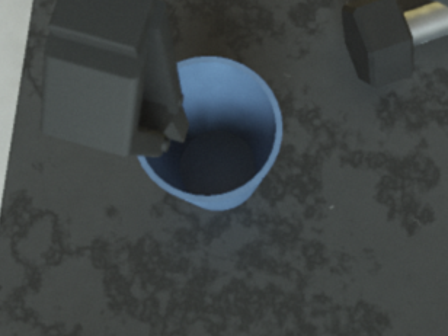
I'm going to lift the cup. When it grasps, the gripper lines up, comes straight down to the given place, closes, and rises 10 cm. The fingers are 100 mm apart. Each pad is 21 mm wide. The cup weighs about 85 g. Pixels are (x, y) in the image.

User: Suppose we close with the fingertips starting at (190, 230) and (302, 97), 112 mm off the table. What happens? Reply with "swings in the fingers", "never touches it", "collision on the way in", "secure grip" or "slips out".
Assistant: never touches it
